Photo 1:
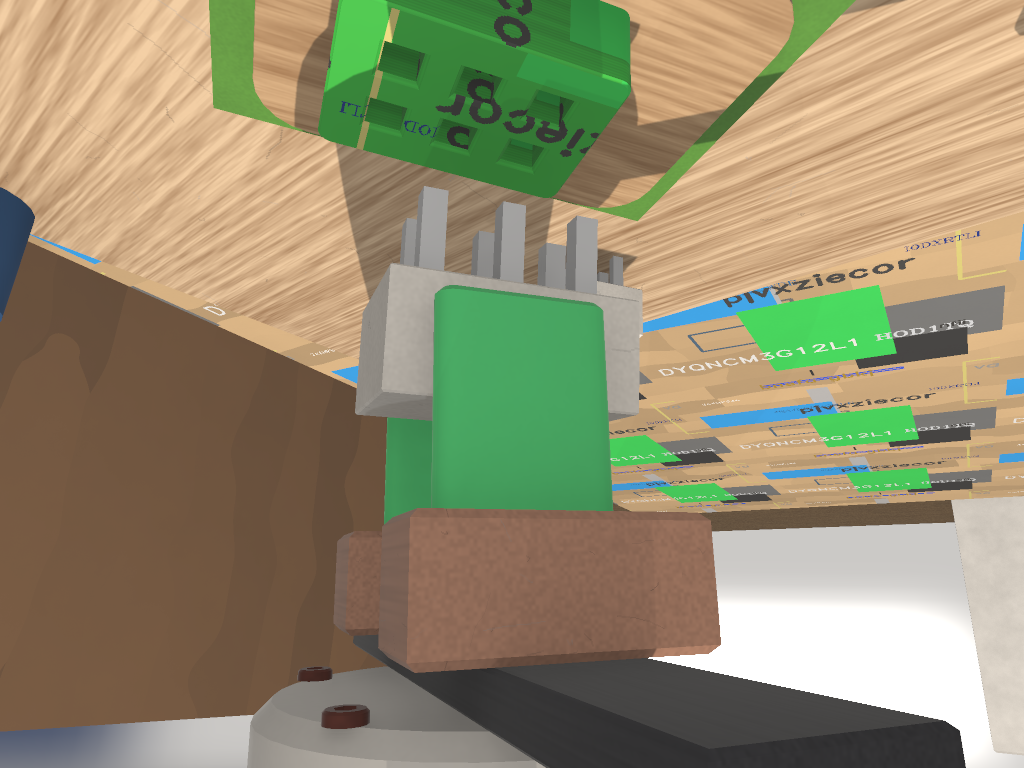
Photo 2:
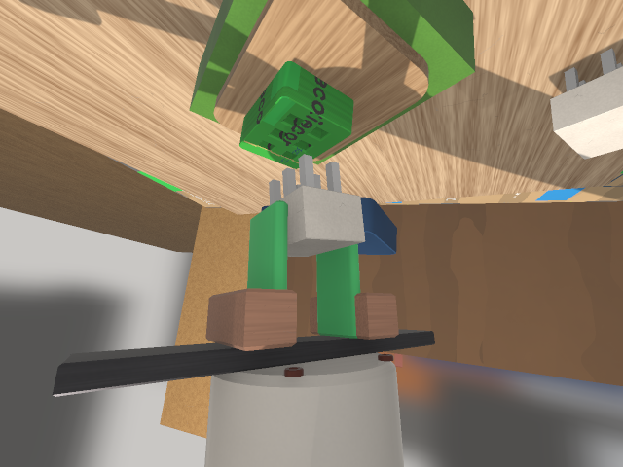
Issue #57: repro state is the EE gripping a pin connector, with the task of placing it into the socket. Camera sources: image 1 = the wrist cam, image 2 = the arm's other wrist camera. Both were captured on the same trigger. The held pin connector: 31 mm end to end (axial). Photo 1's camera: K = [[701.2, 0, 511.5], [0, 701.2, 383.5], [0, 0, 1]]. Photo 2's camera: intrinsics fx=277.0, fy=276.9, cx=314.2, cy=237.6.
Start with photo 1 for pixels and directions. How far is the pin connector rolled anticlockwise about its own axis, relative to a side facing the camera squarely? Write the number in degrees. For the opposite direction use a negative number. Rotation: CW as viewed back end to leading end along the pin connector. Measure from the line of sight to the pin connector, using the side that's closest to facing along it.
-18
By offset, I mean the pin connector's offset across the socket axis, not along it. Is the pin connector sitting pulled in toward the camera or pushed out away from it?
Pushed out away from the camera, 4.6 mm.
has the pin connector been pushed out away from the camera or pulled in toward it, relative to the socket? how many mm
pushed out away from the camera, 4.6 mm
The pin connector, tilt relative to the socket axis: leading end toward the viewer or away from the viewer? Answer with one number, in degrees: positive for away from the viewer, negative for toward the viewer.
-10
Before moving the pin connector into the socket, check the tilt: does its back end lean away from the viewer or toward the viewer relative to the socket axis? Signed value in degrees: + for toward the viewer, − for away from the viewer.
-10
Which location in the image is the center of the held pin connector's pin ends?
[497, 222]
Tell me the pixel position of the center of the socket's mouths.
[466, 114]
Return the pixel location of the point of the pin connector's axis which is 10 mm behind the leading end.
[495, 282]
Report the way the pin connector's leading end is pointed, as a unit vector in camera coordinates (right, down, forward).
[0.04, -0.98, 0.18]
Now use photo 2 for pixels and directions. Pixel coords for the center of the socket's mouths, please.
[291, 141]
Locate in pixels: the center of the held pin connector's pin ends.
[301, 173]
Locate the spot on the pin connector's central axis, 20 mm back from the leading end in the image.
[305, 221]
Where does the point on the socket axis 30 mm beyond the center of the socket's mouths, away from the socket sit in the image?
[283, 207]
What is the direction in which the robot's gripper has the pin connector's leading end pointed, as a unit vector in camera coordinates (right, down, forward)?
[-0.07, -0.98, 0.19]
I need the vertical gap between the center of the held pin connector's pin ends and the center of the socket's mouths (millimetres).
16.7
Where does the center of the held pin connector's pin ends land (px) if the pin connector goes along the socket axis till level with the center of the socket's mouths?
[305, 136]
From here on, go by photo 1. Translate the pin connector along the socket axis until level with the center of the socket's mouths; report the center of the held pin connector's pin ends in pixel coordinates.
[503, 137]
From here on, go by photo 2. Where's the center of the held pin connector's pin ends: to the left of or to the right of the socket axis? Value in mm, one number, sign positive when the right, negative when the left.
5.8
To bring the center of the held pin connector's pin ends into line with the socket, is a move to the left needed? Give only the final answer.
yes
